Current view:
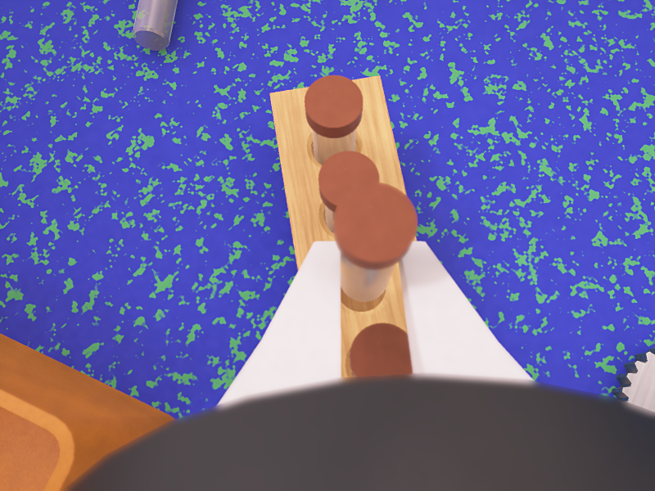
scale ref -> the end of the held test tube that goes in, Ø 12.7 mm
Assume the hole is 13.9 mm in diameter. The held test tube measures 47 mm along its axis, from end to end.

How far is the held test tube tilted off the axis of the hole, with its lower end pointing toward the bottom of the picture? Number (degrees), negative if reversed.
0
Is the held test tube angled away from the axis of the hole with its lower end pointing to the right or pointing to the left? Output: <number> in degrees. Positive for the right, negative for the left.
0
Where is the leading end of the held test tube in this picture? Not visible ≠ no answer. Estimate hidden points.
(363, 278)
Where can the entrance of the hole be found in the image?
(361, 286)
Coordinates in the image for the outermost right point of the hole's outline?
(385, 286)
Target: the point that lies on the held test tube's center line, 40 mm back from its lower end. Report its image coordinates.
(373, 232)
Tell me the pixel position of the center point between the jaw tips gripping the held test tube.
(369, 248)
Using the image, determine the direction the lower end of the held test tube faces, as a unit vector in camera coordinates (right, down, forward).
[0.01, 0.27, 0.96]
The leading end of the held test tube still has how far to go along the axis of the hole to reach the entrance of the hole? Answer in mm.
Hard to tell when looking along the axis: roughly 9 to 26 mm. A side view would help.
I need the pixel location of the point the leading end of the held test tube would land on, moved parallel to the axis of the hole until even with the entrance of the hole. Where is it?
(361, 288)
